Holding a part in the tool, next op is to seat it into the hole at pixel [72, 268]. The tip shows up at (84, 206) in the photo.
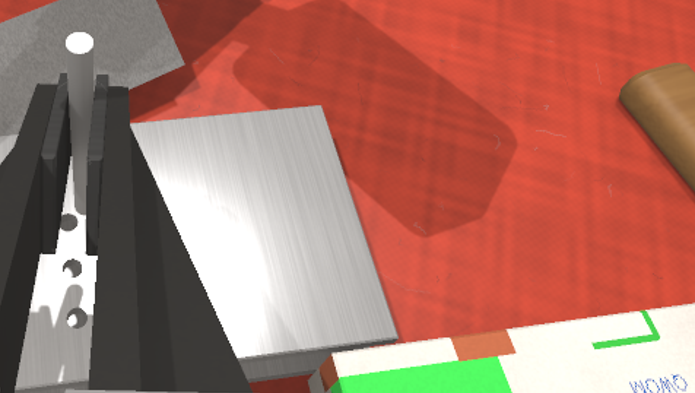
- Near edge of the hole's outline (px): (72, 278)
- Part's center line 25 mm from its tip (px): (82, 144)
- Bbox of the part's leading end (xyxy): [74, 197, 94, 215]
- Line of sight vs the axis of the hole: 21°
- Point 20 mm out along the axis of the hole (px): (69, 232)
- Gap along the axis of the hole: 26 mm
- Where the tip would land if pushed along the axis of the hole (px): (86, 255)
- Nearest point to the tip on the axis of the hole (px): (69, 220)
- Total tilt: 0°
